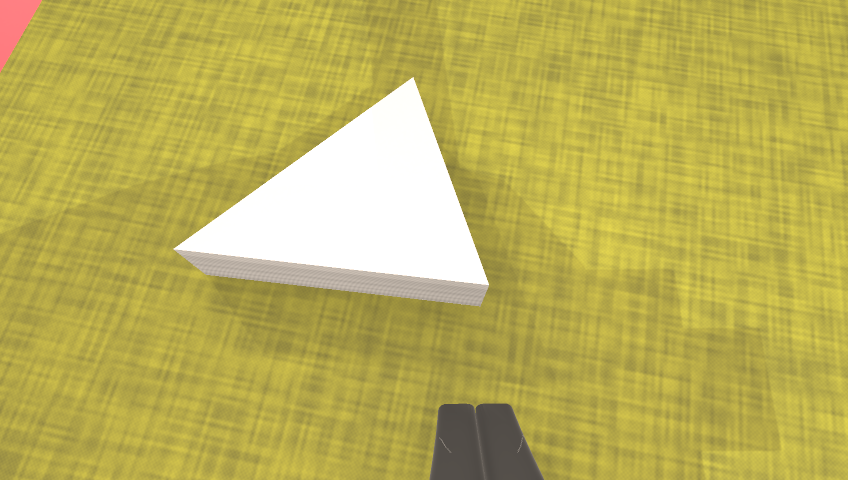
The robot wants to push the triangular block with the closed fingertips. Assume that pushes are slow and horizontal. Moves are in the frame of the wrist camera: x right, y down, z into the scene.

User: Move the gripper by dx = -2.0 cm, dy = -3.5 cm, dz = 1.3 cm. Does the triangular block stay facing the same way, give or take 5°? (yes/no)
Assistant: no

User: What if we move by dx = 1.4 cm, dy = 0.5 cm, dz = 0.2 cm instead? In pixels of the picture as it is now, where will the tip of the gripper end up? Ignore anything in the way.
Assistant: (543, 433)
